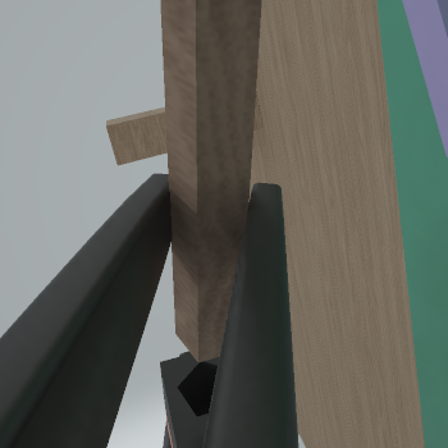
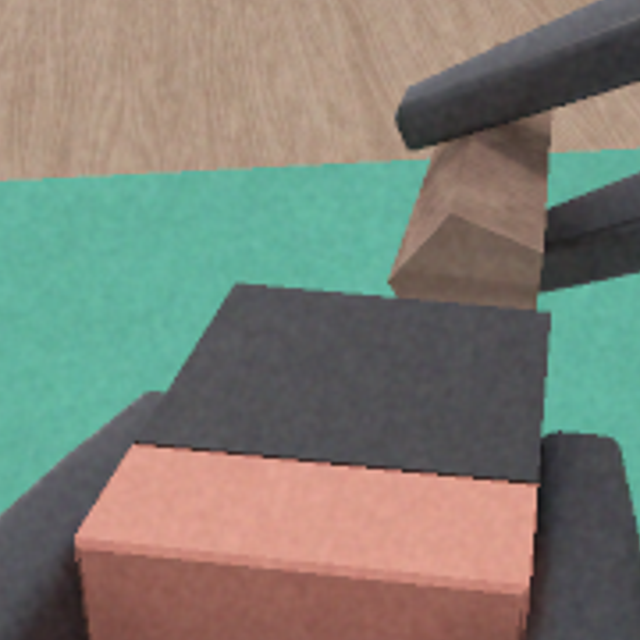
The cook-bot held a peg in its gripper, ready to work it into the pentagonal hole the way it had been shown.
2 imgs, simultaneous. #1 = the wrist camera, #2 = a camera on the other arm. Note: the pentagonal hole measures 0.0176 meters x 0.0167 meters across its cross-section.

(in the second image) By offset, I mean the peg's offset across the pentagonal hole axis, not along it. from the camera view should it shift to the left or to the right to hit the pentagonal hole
to the left

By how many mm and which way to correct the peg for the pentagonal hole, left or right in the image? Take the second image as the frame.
4.2 mm left

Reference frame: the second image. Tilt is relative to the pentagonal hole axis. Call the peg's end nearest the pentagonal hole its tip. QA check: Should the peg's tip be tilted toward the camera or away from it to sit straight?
The tip should be tilted 2° away from the camera.

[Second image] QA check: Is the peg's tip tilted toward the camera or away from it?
The tip is tilted 2° toward the camera.

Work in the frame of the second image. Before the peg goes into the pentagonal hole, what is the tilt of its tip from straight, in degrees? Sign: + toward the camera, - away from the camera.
+2°
